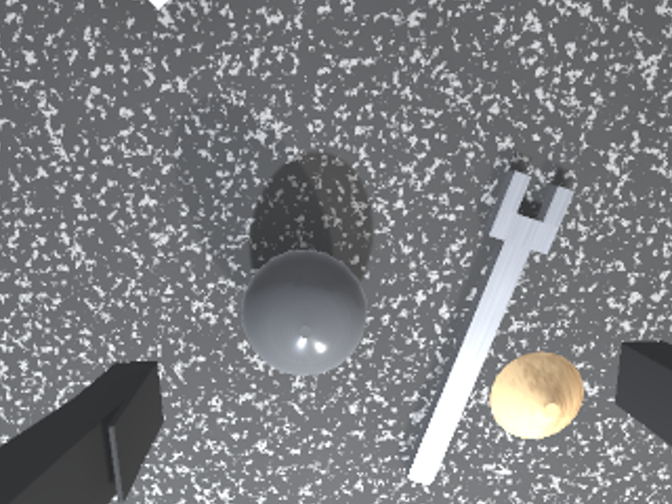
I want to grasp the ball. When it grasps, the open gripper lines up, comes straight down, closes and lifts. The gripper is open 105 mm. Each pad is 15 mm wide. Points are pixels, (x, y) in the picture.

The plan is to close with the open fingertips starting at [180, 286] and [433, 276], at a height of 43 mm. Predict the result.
It slips out of the fingers as they lift.
